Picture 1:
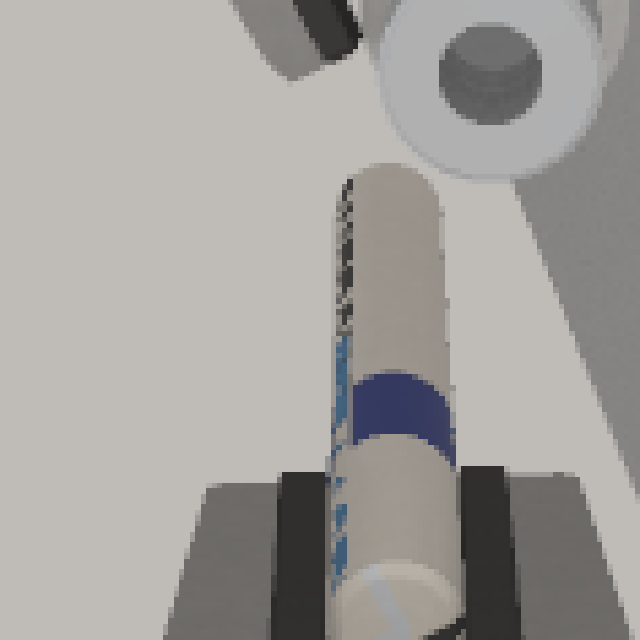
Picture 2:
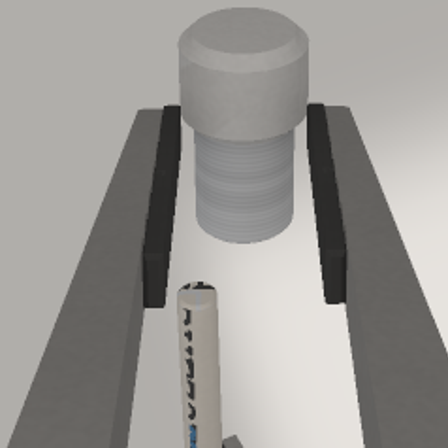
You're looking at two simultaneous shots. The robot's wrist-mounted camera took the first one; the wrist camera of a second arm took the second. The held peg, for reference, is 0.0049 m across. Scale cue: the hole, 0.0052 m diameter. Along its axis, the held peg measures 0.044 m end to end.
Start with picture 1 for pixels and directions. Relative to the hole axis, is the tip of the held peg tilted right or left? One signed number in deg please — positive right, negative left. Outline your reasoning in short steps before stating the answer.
Tip at (387, 209)
30 mm back along its center line: (392, 470)
If it were straight, that would be at (354, 418)
The difference has a component of 37.5 px right
At about 26.06 px/mm, that's 37.5 / 26.06 = 1.4 mm
Its rear end leans asin(1.4 / 30) = 3° that way, so its tip points left
Answer: -3
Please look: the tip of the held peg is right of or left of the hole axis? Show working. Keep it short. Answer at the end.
Tip at (387, 209), hole at (490, 74)
Gap along the axis ≈ 11.6 mm
Pushed straight in, it lands at (397, 147)
Its miss has a component of 93.7 px left
Scale that way ≈ 20.21 px/mm
Offset = 93.7 / 20.21 = 4.6 mm
Answer: left
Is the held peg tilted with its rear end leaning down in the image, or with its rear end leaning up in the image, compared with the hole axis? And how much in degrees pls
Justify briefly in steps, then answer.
Tip at (387, 209)
30 mm back along its center line: (392, 470)
If it were straight, that would be at (354, 418)
The difference has a component of 52.9 px down in the image
At about 24.85 px/mm, that's 52.9 / 24.85 = 2.1 mm
Its rear end leans asin(2.1 / 30) = 4° that way, so its tip points up in the image
Answer: down, 4°
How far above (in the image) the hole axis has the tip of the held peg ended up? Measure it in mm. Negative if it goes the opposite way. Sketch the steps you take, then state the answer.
Tip at (387, 209), hole at (490, 74)
Gap along the axis ≈ 11.6 mm
Pushed straight in, it lands at (397, 147)
Its miss has a component of 72.5 px down in the image
Scale that way ≈ 19.63 px/mm
Offset = 72.5 / 19.63 = 3.7 mm
Answer: -3.7
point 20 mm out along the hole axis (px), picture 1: (484, 179)
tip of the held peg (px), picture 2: (196, 293)
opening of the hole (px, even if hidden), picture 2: (244, 216)
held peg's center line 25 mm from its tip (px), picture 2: (203, 441)
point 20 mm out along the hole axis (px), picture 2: (245, 355)
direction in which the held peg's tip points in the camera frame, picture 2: [0.01, -0.89, -0.45]
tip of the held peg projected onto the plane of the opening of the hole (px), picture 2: (195, 211)
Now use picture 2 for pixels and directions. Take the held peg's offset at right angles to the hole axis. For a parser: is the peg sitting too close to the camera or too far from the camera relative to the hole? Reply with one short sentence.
It is too far from the camera.
